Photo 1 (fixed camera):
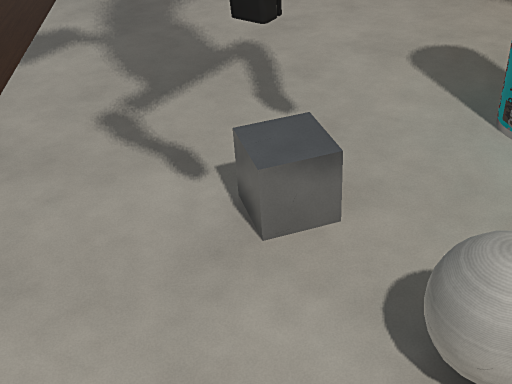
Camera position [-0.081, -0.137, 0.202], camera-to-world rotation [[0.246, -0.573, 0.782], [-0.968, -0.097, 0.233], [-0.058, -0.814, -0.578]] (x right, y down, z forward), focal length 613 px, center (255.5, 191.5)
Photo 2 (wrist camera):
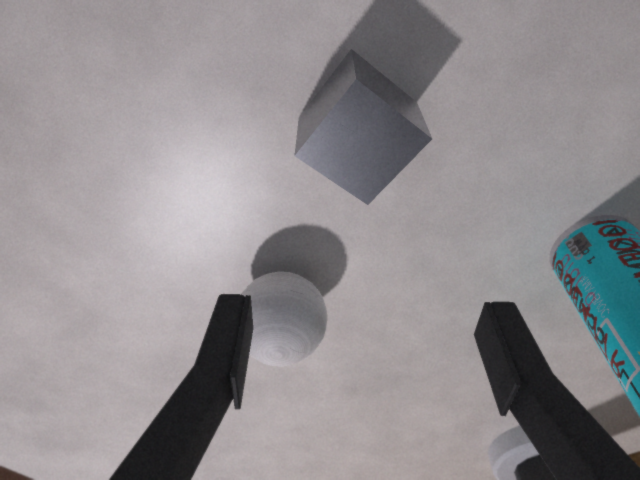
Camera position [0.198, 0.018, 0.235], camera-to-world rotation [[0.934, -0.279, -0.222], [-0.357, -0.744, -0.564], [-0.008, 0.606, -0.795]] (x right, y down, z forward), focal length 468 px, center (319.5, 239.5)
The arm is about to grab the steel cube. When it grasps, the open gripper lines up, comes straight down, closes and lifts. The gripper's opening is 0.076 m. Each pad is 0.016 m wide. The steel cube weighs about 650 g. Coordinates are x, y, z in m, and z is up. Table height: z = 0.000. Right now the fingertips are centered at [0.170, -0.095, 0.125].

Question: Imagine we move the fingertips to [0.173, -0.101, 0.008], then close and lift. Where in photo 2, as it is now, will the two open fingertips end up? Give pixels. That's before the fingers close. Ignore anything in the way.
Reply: [288, 160] and [428, 165]

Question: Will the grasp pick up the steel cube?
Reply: No.

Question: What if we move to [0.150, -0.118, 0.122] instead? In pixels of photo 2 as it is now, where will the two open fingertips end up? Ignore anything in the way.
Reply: [230, 359] and [432, 365]

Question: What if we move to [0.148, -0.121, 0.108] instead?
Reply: [236, 336] and [422, 341]

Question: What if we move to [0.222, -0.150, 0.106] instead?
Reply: [432, 334] and [617, 339]

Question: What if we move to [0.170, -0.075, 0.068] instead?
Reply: [247, 176] and [433, 182]
